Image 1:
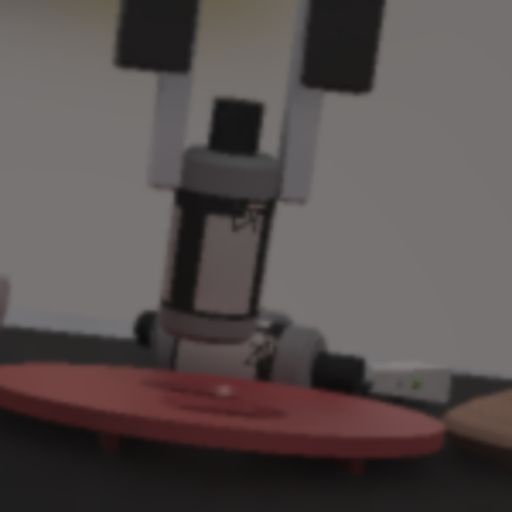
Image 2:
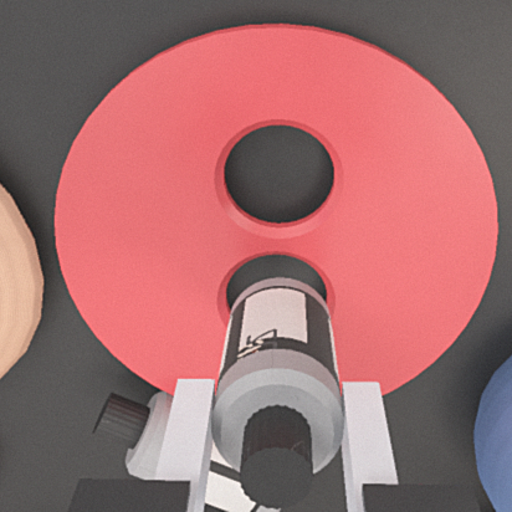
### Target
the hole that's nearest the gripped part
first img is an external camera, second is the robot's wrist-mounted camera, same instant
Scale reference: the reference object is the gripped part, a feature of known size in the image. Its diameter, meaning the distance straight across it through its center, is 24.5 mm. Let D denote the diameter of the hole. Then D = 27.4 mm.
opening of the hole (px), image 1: [200, 389]
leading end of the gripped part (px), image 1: [205, 334]
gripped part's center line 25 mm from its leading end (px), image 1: [220, 234]
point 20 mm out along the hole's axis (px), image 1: [210, 309]
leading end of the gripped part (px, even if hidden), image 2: [280, 320]
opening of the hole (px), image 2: [276, 303]
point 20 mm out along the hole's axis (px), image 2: [274, 349]
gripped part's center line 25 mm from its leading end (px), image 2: [278, 375]
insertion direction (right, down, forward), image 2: [0.00, -0.44, 0.90]
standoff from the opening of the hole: 14 mm
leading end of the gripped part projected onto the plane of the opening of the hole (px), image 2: [280, 289]
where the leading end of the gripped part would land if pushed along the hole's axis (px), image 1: [198, 390]
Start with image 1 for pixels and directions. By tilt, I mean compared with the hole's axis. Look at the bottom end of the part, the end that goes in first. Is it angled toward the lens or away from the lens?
away
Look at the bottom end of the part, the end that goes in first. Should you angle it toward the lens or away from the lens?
toward
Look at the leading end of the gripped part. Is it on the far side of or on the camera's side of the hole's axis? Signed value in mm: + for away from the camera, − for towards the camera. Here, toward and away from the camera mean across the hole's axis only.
-4
